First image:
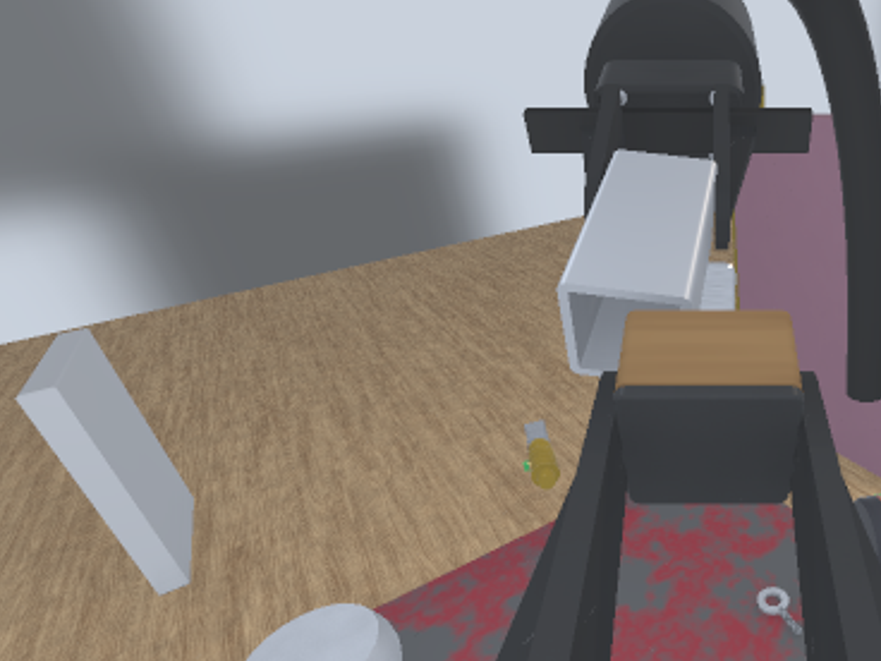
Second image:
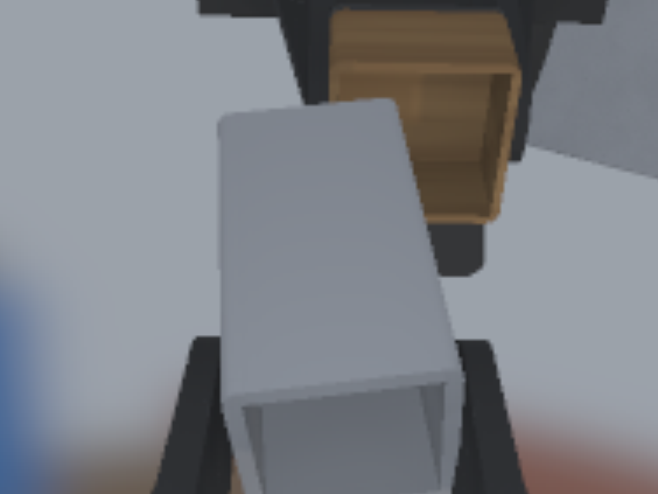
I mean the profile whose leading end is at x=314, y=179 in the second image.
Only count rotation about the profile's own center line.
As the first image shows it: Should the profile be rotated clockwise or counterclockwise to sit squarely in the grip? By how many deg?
counterclockwise, 3.7 degrees
